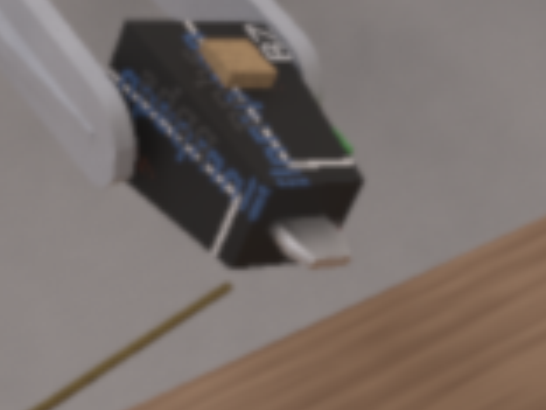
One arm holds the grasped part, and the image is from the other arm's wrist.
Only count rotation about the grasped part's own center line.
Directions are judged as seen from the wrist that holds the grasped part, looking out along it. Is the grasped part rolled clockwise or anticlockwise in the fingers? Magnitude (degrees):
Anticlockwise, 16 deg
